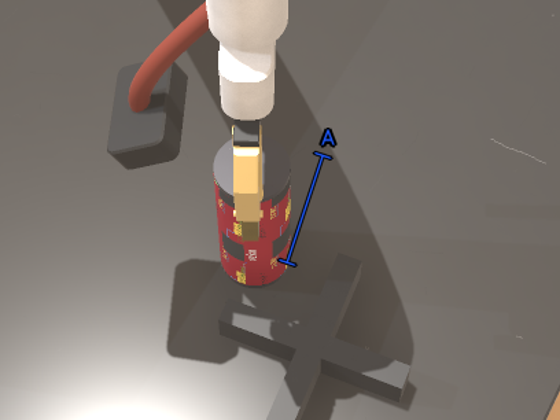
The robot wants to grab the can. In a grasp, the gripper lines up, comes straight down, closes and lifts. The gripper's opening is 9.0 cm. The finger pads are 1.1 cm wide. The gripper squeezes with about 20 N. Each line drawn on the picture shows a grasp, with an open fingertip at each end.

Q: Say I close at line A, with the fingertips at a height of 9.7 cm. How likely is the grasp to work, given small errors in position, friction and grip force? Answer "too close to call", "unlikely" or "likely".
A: unlikely
